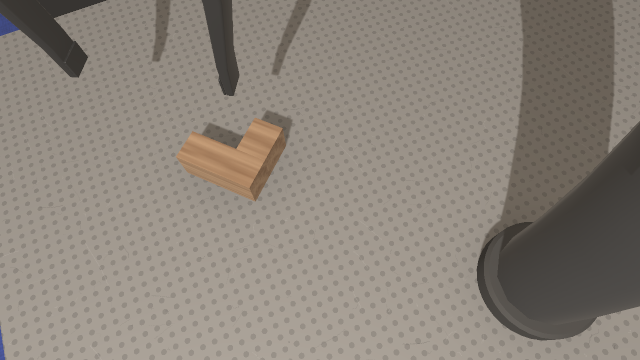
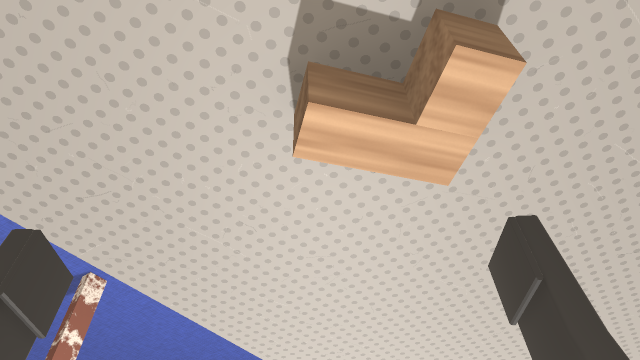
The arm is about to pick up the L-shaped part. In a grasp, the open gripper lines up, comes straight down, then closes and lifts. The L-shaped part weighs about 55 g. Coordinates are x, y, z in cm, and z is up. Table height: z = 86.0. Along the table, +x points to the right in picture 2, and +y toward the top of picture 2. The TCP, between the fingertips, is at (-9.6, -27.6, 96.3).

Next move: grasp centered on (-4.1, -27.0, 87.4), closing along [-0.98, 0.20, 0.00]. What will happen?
It's held firmly, and lifts cleanly.
